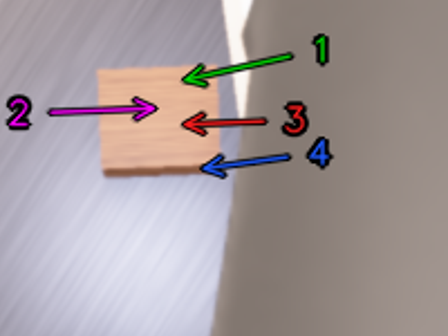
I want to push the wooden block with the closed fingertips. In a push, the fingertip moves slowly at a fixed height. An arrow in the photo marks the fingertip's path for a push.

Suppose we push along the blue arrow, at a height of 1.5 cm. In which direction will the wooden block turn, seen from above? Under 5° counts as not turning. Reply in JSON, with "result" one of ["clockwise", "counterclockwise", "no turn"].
{"result": "clockwise"}

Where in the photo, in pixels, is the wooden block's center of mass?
[158, 123]

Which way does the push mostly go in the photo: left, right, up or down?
left

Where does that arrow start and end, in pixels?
From [287, 157] to [204, 168]
